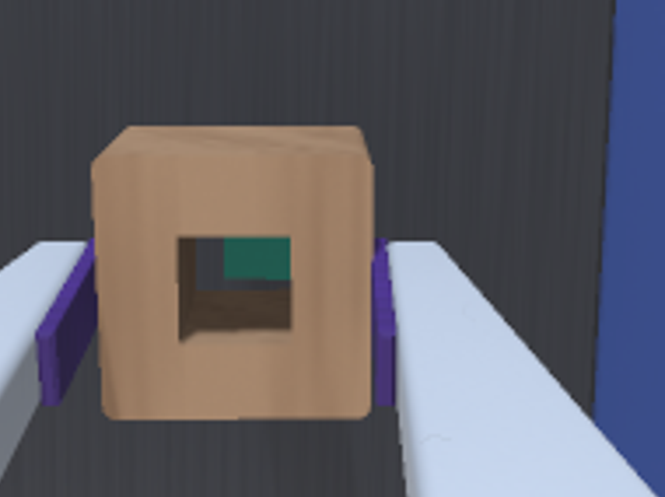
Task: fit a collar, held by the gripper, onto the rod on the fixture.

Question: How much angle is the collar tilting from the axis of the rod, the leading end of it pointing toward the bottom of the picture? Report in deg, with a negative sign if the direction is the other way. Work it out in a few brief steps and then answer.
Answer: Leading end at (244, 242)
10 mm back along its center line: (239, 266)
If it were straight, that would be at (236, 256)
The difference has a component of 9.9 px toward the bottom of the picture
At about 9.66 px/mm, that's 9.9 / 9.66 = 1.0 mm
Its tail end leans asin(1.0 / 10) = 6° that way, so its leading end points toward the top of the picture
Answer: -6
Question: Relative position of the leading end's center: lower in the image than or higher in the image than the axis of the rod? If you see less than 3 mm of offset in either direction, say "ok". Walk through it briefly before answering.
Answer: Leading end at (244, 242), rod at (266, 237)
Gap along the axis ≈ 3.1 mm
Pushed straight on, it lands at (246, 238)
Its miss has a component of 1.7 px toward the bottom of the picture
Scale that way ≈ 8.77 px/mm
Offset = 1.7 / 8.77 = 0.2 mm
Answer: ok
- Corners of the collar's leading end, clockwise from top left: (121, 125), (363, 125), (361, 354), (130, 355)
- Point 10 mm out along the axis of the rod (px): (261, 250)
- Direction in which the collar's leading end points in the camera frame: [-0.03, -0.23, 0.97]
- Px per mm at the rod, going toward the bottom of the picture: 8.8
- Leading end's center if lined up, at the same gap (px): (265, 241)
